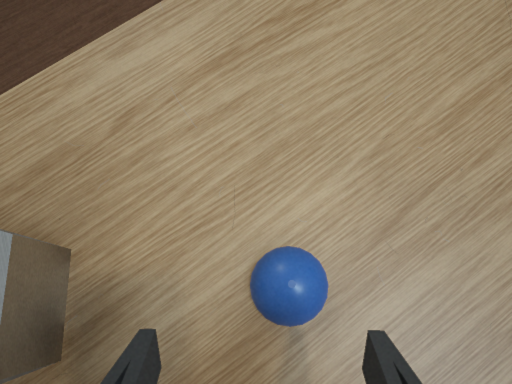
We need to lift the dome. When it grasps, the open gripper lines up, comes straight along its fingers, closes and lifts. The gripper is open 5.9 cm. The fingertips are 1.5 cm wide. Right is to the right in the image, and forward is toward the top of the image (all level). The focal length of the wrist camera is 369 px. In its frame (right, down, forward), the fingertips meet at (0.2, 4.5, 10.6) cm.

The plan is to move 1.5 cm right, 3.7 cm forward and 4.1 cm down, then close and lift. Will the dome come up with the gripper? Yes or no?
No
